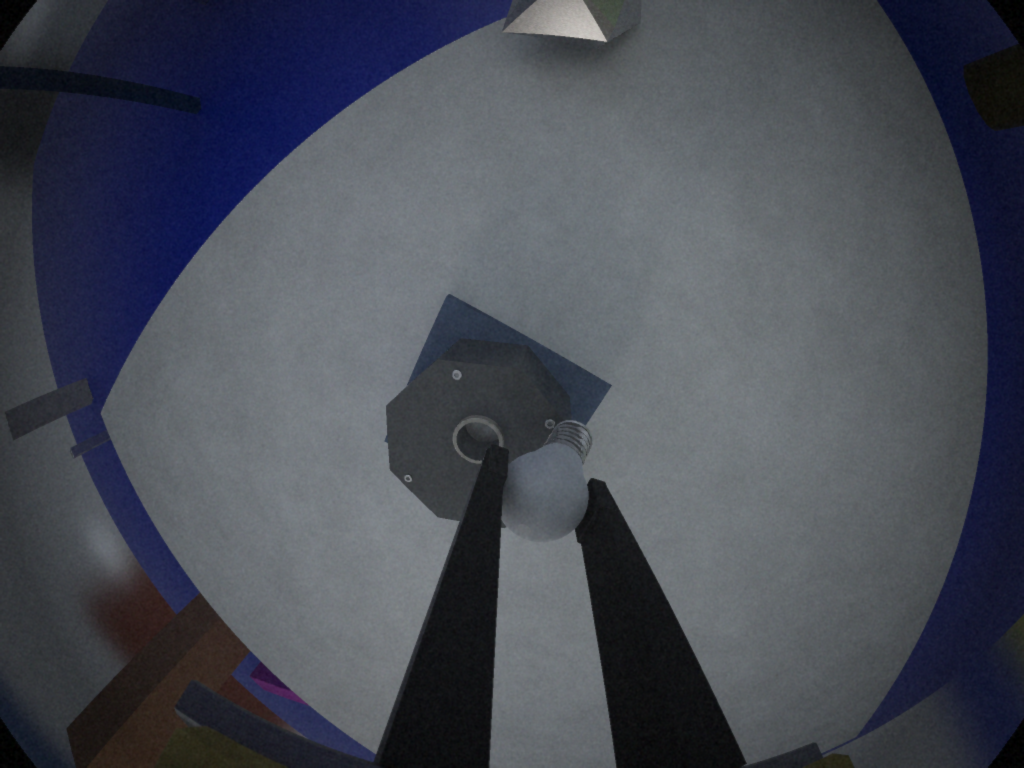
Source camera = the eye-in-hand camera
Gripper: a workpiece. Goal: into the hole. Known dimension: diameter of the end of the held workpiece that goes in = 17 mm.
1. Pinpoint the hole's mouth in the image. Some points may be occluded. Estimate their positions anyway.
(477, 441)
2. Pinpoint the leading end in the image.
(573, 436)
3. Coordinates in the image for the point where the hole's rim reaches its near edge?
(479, 422)
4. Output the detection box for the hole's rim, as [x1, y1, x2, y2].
[456, 422, 499, 460]
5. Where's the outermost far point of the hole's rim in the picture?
(475, 460)
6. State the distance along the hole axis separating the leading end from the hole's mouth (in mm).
2.8 mm
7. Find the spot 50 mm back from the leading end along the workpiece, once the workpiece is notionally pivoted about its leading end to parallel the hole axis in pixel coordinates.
(578, 515)
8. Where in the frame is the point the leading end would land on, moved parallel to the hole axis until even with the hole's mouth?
(573, 433)
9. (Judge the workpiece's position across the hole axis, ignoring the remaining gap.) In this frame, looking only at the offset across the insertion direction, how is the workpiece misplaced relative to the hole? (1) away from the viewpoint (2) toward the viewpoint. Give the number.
2
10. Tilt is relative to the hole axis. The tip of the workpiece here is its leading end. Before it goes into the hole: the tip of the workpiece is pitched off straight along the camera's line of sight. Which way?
Toward the lens
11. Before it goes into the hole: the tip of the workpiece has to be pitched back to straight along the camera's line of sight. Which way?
Away from the lens
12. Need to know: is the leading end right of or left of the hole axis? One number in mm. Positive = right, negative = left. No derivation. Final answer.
38.2
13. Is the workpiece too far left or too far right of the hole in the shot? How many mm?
Right, 38.2 mm
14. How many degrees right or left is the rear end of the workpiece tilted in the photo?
16° left.
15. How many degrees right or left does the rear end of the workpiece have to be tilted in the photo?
16° right.
